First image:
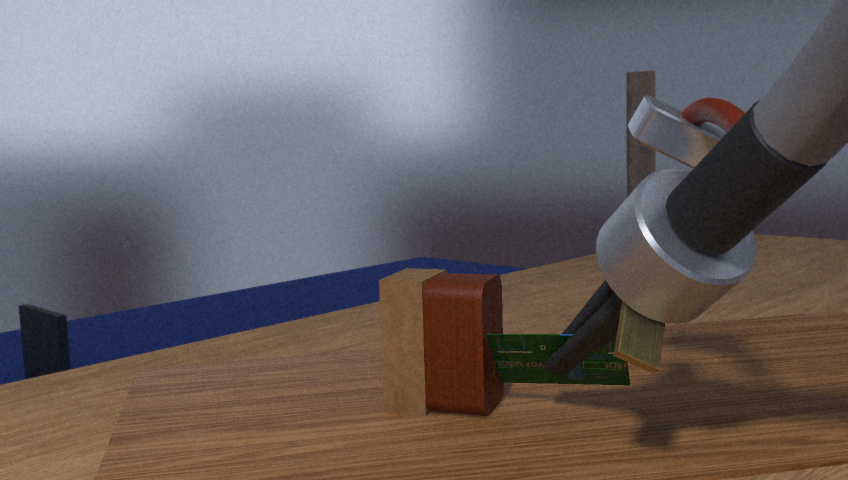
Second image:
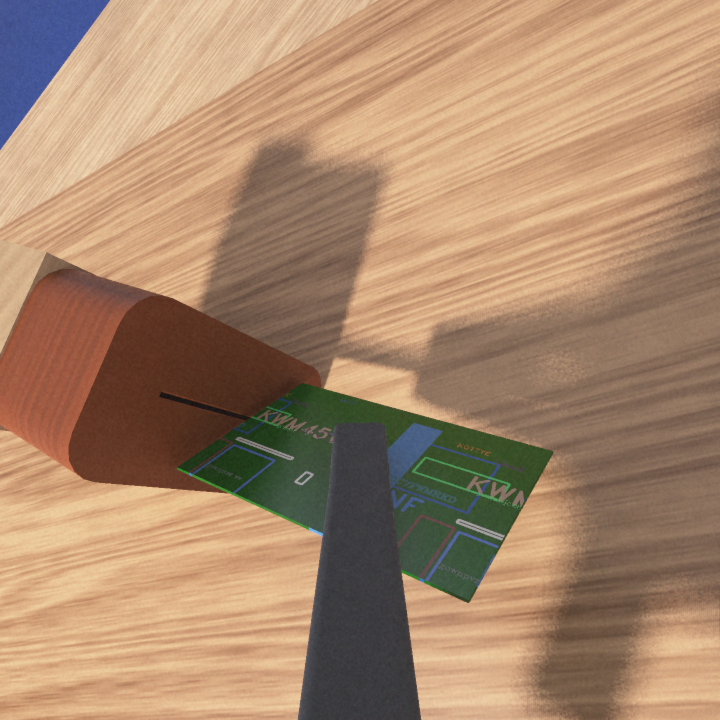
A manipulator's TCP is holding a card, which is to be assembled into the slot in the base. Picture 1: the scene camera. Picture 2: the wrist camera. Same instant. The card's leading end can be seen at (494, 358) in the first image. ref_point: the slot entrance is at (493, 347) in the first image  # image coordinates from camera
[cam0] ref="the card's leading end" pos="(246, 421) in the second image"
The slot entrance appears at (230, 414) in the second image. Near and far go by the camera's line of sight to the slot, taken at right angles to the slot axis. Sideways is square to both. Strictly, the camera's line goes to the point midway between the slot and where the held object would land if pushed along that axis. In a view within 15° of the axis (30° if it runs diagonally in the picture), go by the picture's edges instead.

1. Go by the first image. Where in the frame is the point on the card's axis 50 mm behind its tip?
(570, 359)
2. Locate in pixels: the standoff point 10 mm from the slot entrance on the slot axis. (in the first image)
(508, 348)
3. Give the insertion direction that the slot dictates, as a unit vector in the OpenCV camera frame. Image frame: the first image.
[-0.94, -0.02, 0.35]
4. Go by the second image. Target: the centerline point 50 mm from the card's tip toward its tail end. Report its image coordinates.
(382, 468)
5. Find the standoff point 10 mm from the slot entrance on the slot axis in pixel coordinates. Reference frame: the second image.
(254, 424)
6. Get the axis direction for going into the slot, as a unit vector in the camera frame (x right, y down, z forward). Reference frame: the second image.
[-0.82, -0.25, 0.51]
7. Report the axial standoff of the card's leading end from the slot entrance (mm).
0.5 mm
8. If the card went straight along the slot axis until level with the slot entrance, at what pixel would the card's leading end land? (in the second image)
(245, 420)
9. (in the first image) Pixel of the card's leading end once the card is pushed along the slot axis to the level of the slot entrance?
(493, 358)
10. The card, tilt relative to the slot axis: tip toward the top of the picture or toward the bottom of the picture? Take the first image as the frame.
Down
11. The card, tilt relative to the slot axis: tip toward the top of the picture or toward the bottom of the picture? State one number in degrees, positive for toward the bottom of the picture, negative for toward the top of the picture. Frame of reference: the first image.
3
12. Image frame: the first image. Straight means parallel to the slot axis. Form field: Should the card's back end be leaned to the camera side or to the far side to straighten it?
The back end should be leaned 3° to the camera side.
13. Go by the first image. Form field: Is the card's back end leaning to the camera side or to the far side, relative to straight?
The back end leans 3° to the far side.
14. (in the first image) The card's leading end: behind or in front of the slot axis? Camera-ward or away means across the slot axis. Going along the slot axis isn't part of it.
Behind
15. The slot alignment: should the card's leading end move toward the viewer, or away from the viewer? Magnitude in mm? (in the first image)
Toward, 1.3 mm
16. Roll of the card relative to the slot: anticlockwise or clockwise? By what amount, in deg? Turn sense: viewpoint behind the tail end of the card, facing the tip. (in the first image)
Anticlockwise, 40 deg
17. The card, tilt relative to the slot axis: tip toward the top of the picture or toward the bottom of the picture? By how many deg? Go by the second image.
Down, 3 deg
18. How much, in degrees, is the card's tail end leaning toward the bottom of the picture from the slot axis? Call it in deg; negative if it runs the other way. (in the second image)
-3
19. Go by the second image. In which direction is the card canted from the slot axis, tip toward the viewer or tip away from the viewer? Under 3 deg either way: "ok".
ok
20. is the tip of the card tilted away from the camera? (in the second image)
yes
